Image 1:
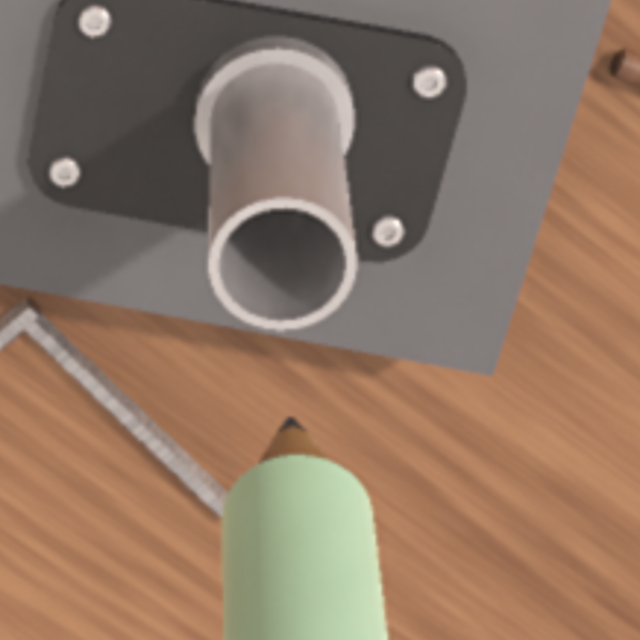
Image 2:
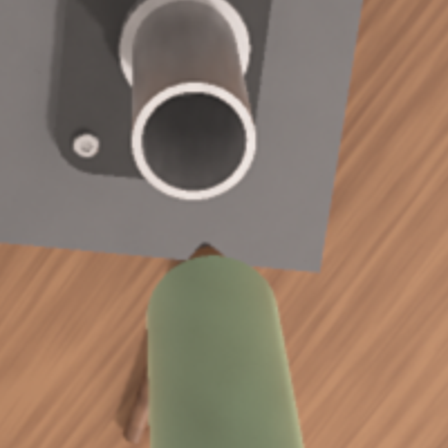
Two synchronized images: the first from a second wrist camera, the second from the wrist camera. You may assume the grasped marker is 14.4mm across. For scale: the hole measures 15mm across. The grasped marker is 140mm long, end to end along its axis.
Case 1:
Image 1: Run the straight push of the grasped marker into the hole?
Yes. It's lined up and straight, so slide it straight in.
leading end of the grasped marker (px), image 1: (290, 423)
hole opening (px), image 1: (282, 265)
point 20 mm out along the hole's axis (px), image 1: (286, 342)
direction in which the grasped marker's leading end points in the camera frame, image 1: [0.13, -0.46, 0.88]
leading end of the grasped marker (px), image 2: (205, 247)
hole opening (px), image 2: (194, 141)
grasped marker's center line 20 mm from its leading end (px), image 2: (212, 319)
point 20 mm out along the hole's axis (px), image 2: (199, 193)
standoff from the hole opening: 38 mm
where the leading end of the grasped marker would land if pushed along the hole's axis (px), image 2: (194, 141)
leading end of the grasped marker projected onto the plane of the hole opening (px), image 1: (281, 264)
